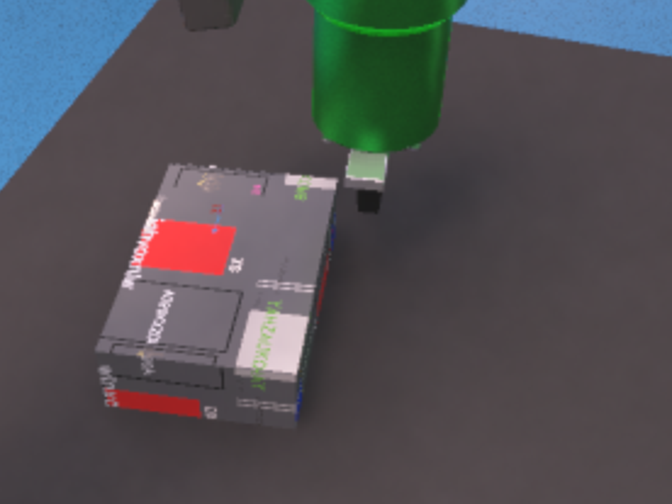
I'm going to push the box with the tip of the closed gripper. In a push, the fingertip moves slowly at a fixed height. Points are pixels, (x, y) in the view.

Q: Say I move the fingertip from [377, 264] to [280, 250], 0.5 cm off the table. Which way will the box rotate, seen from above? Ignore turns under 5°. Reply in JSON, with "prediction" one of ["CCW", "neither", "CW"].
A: {"prediction": "CCW"}
